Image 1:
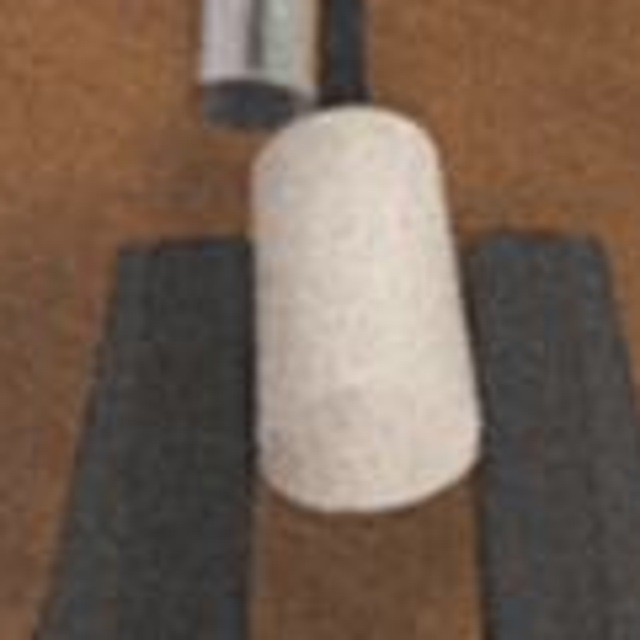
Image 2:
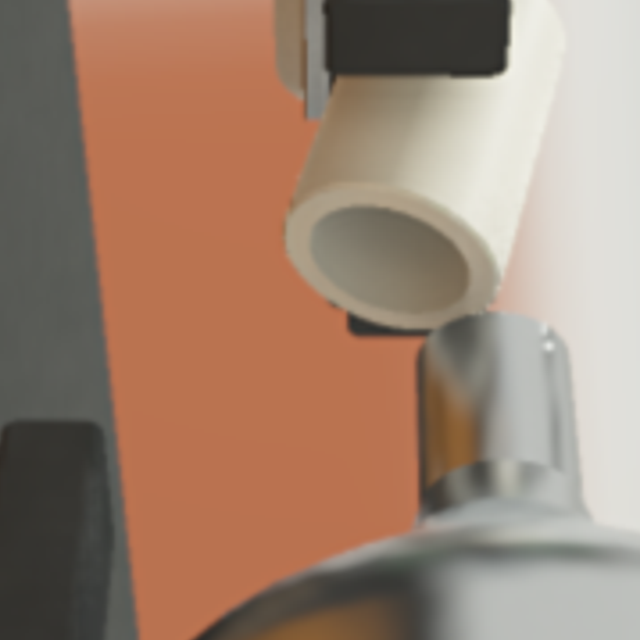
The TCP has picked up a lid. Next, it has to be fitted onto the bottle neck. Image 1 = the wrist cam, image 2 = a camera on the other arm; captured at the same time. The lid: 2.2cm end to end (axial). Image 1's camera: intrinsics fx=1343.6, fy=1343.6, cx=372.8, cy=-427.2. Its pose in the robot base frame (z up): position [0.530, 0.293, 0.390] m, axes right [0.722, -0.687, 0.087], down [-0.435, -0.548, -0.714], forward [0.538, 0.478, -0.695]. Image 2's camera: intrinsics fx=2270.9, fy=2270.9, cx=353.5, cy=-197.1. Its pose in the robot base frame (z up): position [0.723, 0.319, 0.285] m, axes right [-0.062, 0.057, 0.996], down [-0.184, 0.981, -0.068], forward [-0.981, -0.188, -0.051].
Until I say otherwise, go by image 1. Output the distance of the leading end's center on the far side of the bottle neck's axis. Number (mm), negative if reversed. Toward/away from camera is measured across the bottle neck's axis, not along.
+6.8

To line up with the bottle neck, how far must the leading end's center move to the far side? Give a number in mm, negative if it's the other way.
-6.8

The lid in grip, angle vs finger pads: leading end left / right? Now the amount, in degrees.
4.7° left

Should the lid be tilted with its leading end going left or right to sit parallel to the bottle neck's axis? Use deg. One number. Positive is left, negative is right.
-4.1

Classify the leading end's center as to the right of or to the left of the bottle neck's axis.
right

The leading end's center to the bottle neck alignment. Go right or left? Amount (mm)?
7.8 mm left

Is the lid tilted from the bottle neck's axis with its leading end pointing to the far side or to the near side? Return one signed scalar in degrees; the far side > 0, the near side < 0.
+15.6
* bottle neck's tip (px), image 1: (251, 105)
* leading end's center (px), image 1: (345, 169)
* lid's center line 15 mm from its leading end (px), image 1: (362, 348)
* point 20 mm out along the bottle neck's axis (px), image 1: (237, 387)
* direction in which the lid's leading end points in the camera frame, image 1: [-0.10, -0.48, 0.87]
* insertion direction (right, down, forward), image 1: [-0.02, -0.70, 0.72]
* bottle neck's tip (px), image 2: (492, 361)
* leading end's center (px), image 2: (389, 260)
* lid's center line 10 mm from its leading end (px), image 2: (425, 149)
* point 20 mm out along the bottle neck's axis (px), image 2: (479, 150)
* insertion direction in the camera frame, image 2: [0.00, 0.60, -0.80]
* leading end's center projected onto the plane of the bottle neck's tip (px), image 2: (389, 287)
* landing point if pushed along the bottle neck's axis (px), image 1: (345, 140)

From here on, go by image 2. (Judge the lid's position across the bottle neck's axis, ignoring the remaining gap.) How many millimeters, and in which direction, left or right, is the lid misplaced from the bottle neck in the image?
6.8 mm, left

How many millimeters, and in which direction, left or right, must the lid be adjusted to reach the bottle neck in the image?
6.8 mm, right
